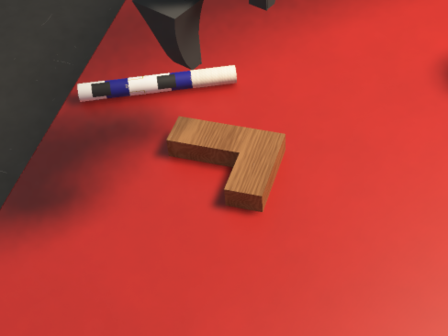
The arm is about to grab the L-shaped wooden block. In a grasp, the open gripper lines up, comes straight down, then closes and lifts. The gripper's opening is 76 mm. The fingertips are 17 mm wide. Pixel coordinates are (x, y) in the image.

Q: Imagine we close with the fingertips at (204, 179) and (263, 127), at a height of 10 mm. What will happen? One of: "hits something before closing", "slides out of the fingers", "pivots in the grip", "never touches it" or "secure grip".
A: secure grip
